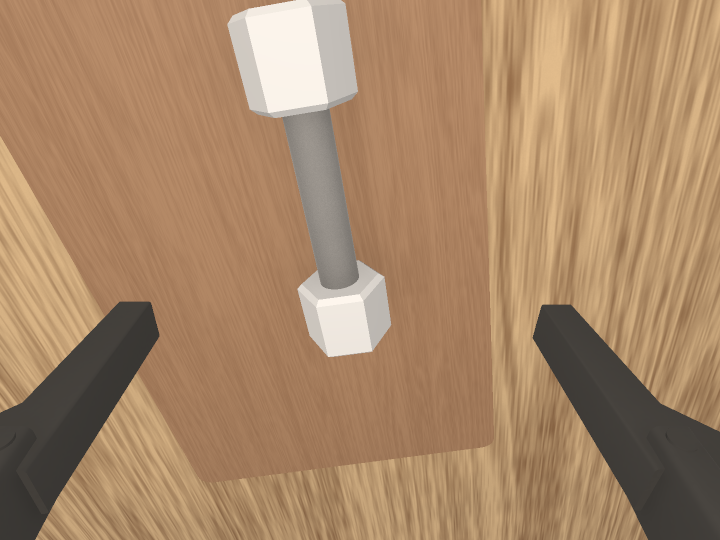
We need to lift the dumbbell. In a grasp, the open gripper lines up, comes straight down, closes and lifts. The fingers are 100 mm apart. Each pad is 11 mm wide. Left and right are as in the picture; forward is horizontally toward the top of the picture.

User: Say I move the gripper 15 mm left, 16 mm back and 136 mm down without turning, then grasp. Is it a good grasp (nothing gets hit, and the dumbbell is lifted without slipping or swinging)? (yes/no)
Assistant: yes

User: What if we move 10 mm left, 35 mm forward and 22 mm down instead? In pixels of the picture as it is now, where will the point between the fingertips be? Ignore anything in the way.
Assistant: (309, 166)

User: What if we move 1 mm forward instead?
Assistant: (348, 316)
